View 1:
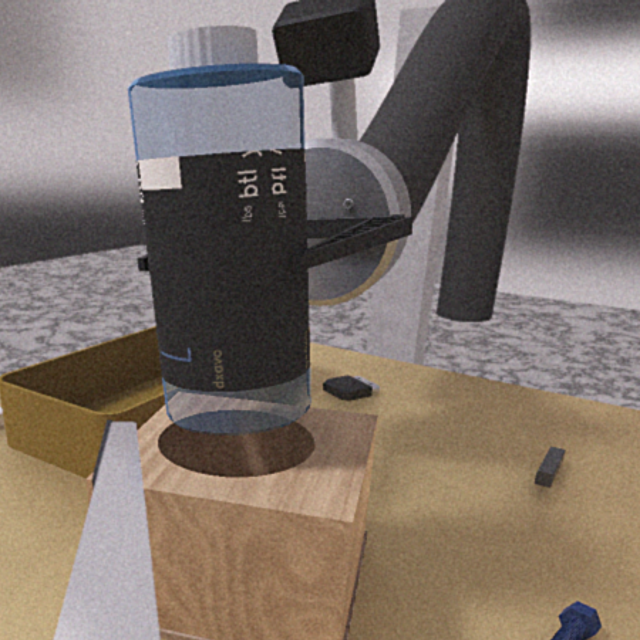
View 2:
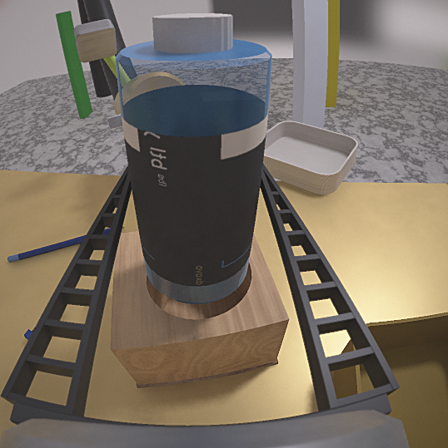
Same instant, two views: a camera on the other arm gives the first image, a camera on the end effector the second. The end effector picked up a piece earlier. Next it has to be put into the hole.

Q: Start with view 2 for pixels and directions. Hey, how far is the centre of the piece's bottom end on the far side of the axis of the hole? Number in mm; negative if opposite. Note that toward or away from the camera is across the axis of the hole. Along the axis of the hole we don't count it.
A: -2

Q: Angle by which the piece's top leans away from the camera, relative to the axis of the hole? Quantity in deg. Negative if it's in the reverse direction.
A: 0

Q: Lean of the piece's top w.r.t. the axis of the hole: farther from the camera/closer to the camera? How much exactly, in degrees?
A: 0°

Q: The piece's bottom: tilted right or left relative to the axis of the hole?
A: left

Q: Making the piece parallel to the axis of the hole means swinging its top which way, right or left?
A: left
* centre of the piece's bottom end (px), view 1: (238, 409)
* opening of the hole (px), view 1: (236, 439)
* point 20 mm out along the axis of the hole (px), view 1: (236, 394)
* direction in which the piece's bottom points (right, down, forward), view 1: [0.07, 0.92, 0.39]
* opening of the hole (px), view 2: (198, 274)
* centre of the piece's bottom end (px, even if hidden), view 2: (196, 263)
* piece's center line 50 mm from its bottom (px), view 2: (196, 195)
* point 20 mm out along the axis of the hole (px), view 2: (195, 252)
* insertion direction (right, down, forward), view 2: [0.11, 0.85, 0.51]
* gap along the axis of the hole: 13 mm
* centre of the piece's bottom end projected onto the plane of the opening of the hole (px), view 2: (198, 277)
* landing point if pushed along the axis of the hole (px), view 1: (238, 437)

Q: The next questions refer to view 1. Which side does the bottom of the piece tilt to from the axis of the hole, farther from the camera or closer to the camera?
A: closer
